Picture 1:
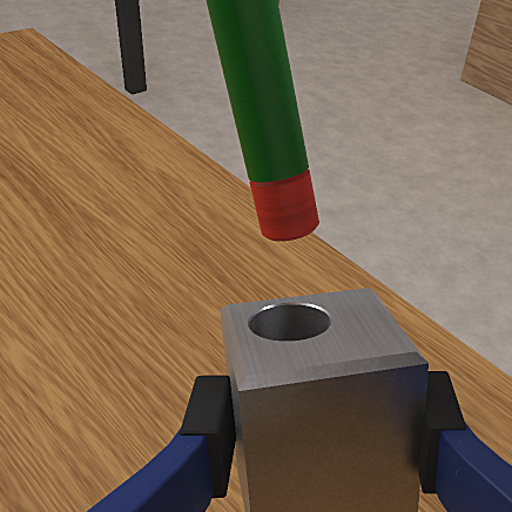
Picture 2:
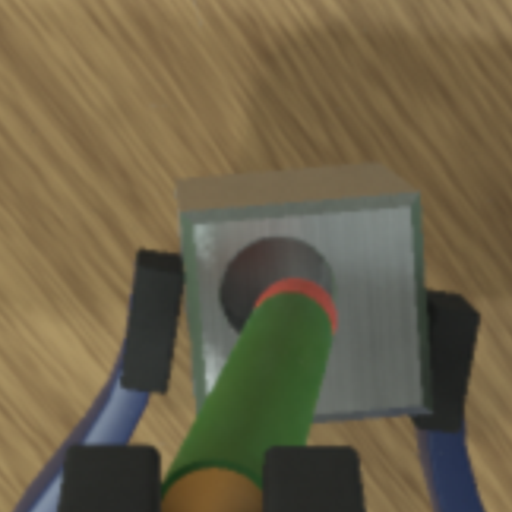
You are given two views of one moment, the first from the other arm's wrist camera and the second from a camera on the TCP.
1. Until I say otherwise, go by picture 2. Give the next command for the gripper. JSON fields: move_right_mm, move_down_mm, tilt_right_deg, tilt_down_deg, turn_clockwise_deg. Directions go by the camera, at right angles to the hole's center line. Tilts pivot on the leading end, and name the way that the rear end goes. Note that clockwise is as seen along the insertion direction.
{"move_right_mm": -1.3, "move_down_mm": 0.0, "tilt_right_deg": 9, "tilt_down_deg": 0, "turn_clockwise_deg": 0}
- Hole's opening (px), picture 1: (290, 320)
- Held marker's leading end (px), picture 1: (291, 231)
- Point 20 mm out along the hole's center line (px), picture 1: (286, 243)
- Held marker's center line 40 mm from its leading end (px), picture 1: (250, 41)
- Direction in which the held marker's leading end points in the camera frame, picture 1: [0.17, 0.85, 0.50]
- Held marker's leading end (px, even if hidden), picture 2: (296, 318)
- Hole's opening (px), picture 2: (277, 293)
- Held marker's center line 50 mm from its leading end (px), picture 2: (269, 387)
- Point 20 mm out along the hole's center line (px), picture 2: (286, 315)
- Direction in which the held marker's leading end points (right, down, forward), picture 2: [0.11, -0.17, 0.98]
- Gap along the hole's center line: 22.8 mm
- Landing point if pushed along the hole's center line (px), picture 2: (284, 293)
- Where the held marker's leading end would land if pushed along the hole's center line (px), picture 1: (295, 320)
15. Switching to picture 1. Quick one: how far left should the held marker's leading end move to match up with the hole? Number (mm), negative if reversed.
1.3
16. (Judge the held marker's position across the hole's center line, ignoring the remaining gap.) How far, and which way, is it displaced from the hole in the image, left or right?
1.3 mm right
